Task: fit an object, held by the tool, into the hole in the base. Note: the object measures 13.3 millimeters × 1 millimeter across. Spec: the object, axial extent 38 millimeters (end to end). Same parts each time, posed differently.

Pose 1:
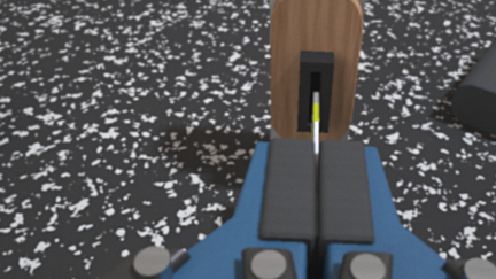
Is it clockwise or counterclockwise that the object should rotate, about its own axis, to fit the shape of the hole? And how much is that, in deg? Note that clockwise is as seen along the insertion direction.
0°
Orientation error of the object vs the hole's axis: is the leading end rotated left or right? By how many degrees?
0°
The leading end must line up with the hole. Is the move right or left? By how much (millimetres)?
0.0 mm
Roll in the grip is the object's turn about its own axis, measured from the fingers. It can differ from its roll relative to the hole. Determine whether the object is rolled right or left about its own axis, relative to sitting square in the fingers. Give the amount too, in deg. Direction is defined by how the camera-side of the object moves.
0°
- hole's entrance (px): (314, 99)
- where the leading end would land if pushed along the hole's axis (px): (314, 99)

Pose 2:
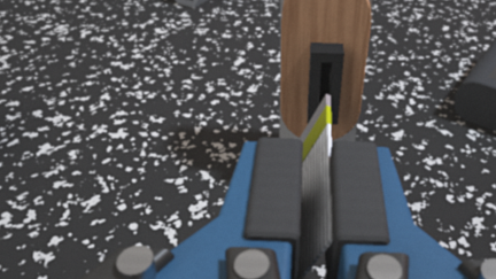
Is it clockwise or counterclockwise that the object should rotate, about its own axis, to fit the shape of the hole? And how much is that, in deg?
counterclockwise, 23°
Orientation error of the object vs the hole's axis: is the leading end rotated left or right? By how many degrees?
right, 1°
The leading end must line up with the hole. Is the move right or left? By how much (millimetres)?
right, 2.6 mm
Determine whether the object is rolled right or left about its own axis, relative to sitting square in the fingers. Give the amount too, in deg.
right, 23°
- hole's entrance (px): (324, 90)
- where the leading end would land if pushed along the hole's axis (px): (313, 92)

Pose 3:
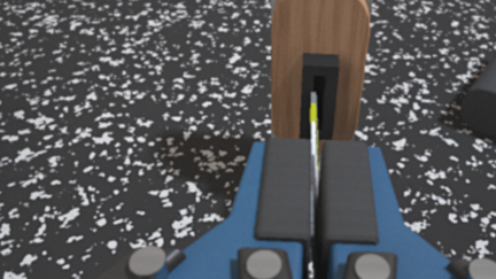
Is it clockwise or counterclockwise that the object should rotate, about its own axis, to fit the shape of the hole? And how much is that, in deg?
clockwise, 5°
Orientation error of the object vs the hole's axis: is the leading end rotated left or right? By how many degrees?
0°
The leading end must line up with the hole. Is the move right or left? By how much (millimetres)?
right, 0.7 mm
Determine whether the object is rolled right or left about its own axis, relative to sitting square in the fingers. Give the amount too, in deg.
left, 5°
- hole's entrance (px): (318, 105)
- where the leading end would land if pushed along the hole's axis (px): (314, 116)

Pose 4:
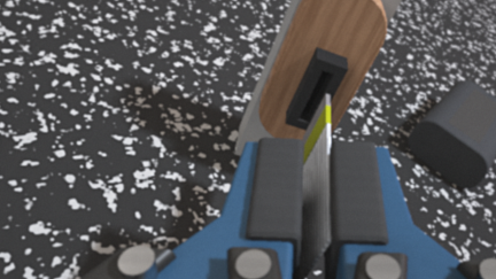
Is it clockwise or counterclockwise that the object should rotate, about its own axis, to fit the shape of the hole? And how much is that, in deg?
0°
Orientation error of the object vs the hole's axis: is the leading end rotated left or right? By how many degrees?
0°
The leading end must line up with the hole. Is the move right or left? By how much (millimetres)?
left, 0.2 mm
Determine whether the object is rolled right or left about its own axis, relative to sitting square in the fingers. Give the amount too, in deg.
right, 19°
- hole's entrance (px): (315, 97)
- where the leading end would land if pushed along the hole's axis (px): (316, 98)

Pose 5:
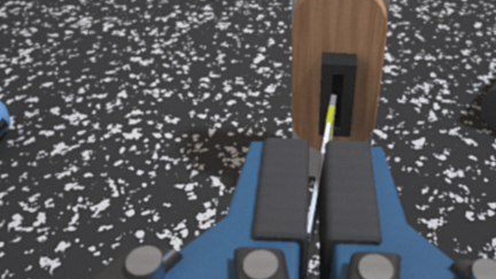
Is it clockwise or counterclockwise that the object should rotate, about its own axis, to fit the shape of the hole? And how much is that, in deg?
counterclockwise, 1°
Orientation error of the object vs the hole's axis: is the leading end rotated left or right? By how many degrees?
right, 5°
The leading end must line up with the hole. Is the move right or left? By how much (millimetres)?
right, 1.0 mm
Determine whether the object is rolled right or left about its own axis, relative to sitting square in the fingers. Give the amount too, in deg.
0°
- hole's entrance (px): (336, 102)
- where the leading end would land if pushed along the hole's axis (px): (332, 109)
